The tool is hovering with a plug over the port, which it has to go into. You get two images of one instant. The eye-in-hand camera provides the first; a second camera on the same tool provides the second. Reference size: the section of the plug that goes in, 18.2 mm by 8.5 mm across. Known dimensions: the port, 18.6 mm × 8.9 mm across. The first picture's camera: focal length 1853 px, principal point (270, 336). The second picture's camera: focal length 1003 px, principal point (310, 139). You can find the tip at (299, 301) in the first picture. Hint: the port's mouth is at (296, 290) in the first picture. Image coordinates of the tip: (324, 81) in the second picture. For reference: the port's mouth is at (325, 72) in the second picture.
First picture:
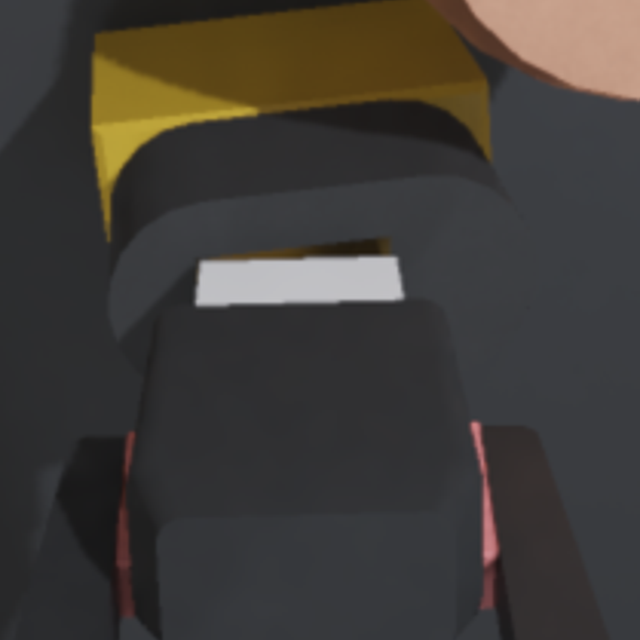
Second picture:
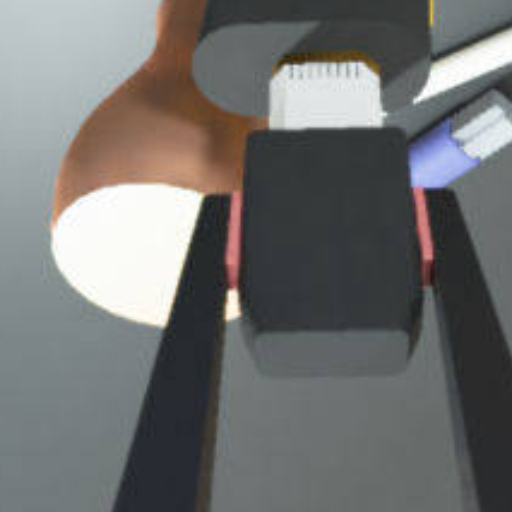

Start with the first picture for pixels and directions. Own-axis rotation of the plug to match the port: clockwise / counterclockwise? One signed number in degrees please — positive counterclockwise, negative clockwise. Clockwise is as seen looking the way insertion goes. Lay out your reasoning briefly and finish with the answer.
Across its tip, its midline runs from (203, 303) to (395, 298)
Matched to the port, that would run from (203, 309) to (395, 292)
So it's rolled about 4° clockwise
Final answer: 4
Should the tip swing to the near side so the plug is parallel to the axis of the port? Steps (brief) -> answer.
If it were straight, the plug would be seen about 23° from end-on
It's seen about 21° from end-on
Its back end leans 23 - 21 = 2° to the near side, so its tip points to the far side
Final answer: Yes
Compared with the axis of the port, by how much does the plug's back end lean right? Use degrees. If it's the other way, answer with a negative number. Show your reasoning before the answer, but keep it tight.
Tip at (299, 301)
50 mm back along its center line: (306, 559)
If it were straight, that would be at (364, 577)
The difference has a component of 52.5 px left
At about 14.37 px/mm, that's 52.5 / 14.37 = 3.7 mm
Its back end leans asin(3.7 / 50) = 4° that way, so its tip points right
Final answer: -4
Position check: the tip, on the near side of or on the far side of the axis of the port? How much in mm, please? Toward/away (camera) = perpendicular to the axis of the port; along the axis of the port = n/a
0.0 mm
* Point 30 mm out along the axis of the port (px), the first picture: (330, 432)
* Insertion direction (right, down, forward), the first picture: [-0.08, -0.40, 0.91]
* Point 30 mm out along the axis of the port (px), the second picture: (313, 199)
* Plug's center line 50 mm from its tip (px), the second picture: (331, 330)
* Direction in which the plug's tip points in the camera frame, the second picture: [-0.01, -0.71, 0.70]
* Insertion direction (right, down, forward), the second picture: [0.07, -0.69, 0.72]
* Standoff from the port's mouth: 2.6 mm
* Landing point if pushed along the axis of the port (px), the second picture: (325, 72)
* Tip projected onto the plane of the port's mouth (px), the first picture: (297, 290)
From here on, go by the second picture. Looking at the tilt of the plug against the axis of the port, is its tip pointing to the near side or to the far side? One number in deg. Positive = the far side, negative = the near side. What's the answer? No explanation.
-1
